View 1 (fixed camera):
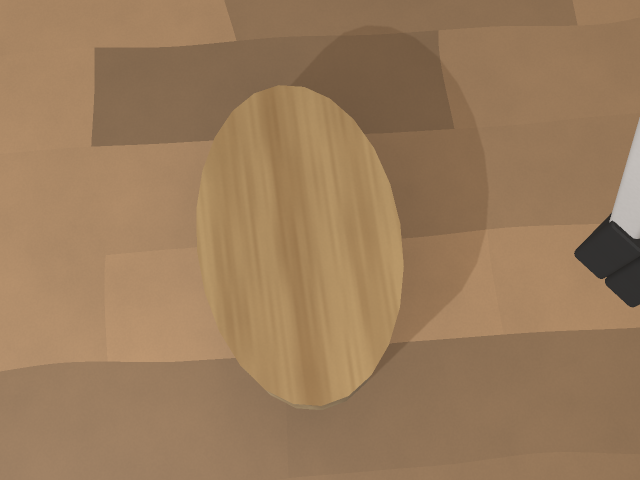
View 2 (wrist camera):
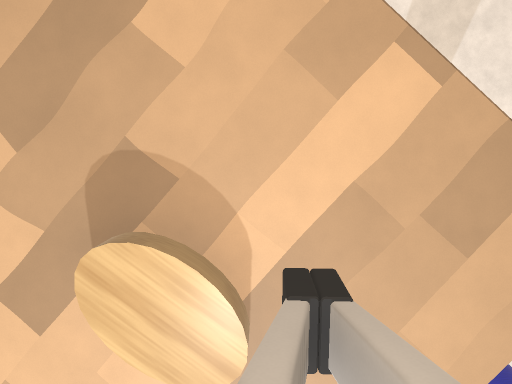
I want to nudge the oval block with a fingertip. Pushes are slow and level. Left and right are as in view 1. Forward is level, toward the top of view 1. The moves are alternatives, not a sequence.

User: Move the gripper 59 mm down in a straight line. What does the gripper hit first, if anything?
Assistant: Nothing

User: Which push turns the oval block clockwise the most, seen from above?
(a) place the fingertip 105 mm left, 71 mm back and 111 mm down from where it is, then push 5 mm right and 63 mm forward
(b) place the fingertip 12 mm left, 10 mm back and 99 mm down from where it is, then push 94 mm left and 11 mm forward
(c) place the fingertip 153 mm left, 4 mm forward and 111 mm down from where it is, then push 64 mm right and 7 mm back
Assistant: (b)

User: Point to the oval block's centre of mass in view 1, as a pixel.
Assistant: (300, 247)

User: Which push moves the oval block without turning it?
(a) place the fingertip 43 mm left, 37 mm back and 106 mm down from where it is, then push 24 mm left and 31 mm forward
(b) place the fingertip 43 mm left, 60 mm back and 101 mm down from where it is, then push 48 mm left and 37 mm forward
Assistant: (a)

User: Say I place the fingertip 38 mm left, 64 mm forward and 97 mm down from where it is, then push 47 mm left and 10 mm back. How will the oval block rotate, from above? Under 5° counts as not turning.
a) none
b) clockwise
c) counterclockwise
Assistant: c

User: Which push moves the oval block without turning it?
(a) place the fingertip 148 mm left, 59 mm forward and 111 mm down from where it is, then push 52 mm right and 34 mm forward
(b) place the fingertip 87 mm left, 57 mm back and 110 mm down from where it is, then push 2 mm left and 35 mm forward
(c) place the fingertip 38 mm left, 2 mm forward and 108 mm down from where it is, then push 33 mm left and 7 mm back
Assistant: (b)
